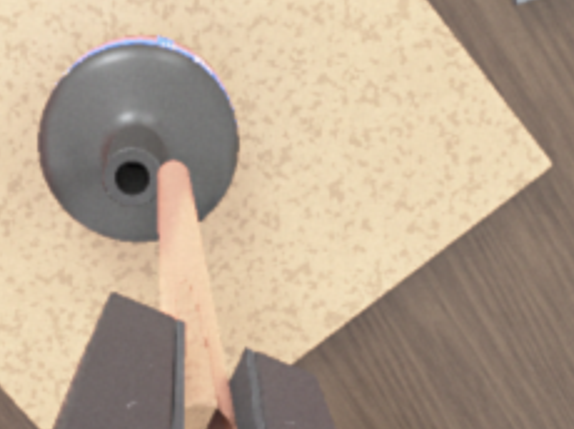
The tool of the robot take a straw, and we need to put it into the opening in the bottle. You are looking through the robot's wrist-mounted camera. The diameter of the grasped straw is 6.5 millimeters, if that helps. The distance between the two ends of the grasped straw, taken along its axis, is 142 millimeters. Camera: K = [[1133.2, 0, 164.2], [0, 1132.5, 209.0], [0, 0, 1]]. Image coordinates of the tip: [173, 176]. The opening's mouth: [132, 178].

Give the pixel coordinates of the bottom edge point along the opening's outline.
[132, 195]
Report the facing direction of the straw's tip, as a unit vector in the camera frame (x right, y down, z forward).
[-0.01, -0.19, 0.98]
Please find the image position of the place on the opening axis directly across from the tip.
[131, 184]
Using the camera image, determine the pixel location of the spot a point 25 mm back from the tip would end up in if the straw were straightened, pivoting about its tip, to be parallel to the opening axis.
[173, 203]
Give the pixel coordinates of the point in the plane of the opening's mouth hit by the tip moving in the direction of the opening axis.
[173, 170]
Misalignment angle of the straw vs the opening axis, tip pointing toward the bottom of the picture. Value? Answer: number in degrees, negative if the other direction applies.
2
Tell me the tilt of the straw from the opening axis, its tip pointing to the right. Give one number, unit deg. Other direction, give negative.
-1
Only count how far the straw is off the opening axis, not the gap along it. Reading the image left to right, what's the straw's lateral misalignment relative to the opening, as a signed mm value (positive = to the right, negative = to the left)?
+8.9 mm
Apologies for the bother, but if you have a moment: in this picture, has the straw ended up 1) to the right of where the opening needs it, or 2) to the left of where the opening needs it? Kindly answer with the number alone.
1
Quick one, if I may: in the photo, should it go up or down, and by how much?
Down, 1.8 mm
